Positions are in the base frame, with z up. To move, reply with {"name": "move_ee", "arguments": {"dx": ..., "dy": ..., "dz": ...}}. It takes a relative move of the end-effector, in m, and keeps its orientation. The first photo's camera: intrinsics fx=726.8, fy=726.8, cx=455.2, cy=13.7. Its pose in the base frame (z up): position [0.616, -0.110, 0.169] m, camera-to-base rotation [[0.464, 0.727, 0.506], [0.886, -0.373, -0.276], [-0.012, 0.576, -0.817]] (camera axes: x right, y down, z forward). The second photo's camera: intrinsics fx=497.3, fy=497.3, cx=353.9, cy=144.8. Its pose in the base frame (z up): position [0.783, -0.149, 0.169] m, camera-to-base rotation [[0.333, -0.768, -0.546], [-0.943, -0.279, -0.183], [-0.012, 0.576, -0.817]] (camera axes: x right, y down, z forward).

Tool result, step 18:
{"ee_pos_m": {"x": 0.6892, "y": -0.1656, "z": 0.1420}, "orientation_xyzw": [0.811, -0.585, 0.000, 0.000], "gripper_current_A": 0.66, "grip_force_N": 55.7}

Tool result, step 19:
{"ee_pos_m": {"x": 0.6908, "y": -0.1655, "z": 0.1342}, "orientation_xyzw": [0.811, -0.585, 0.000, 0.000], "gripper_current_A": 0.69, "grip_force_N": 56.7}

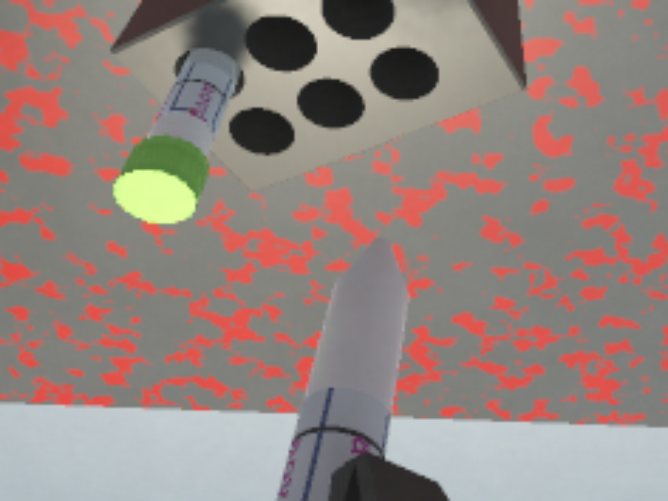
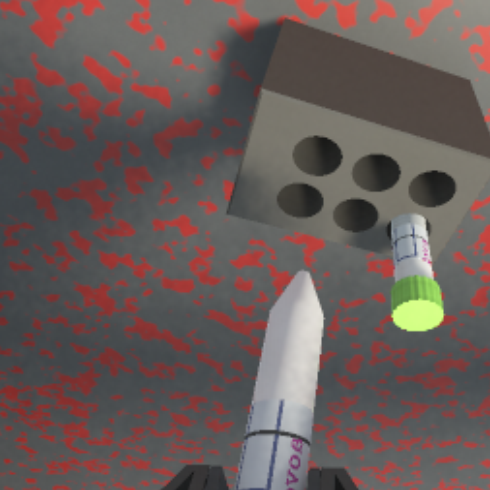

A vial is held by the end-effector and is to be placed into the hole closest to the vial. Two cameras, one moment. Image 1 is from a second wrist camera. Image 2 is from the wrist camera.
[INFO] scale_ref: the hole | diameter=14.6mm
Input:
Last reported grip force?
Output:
56.7 N

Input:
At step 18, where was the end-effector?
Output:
{"x": 0.6892, "y": -0.1656, "z": 0.1420}

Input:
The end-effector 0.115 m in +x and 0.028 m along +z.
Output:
{"name": "move_ee", "arguments": {"dx": 0.1150, "dy": 0.0000, "dz": 0.0280}}
